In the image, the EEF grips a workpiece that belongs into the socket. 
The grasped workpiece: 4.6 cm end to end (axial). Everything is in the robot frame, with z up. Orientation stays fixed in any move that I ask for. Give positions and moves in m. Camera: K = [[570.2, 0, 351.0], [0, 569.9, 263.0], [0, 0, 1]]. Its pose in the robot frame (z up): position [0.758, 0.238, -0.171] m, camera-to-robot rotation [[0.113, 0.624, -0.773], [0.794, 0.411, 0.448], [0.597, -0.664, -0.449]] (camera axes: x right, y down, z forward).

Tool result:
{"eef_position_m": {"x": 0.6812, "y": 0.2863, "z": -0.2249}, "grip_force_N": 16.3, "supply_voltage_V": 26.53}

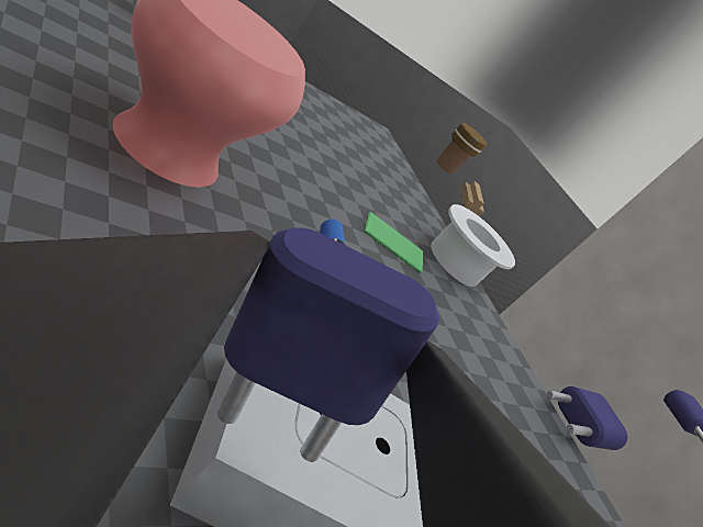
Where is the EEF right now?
{"x": 0.6812, "y": 0.2863, "z": -0.2249}
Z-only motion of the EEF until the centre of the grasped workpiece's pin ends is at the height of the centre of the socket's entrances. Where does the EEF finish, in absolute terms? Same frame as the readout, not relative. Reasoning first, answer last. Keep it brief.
Now at {"x": 0.6812, "y": 0.2863, "z": -0.2249}
Move by {"x": 0.0000, "y": 0.0000, "z": -0.0101}
x: 0.6812 + 0.0000 = 0.6812
y: 0.2863 + 0.0000 = 0.2863
z: -0.2249 - 0.0101 = -0.2350
Answer: {"x": 0.6812, "y": 0.2863, "z": -0.2350}
